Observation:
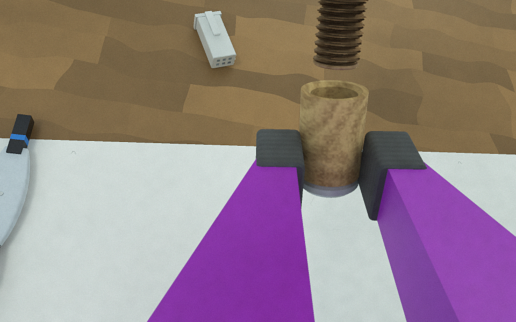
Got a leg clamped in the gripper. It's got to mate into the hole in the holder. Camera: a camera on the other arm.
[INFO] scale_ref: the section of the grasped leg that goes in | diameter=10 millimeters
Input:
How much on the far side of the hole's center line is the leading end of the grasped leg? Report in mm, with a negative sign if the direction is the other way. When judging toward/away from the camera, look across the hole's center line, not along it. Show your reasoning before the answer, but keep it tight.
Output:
Leading end at (335, 64), hole at (334, 89)
Gap along the axis ≈ 7.0 mm
Pushed straight in, it lands at (333, 96)
Its miss has a component of 6.7 px to the near side
Scale that way ≈ 1.38 px/mm
Offset = 6.7 / 1.38 = 4.9 mm
Final answer: -4.9
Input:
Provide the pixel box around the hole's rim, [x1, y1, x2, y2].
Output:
[310, 82, 358, 97]
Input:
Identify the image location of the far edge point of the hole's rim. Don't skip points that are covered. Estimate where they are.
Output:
(334, 82)
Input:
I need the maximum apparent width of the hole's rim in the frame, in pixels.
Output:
48 px
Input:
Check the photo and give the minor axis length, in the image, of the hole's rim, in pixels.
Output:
14 px
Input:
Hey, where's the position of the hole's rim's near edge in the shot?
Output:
(333, 97)
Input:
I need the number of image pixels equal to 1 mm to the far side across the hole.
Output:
1.3
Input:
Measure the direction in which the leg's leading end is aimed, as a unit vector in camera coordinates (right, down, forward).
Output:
[-0.04, 0.89, 0.45]
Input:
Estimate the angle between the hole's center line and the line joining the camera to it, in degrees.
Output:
73°
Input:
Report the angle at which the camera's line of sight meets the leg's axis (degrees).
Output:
77°
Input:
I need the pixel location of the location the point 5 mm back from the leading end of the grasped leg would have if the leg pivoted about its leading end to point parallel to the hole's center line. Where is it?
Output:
(337, 40)
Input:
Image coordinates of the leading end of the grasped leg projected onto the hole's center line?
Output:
(336, 59)
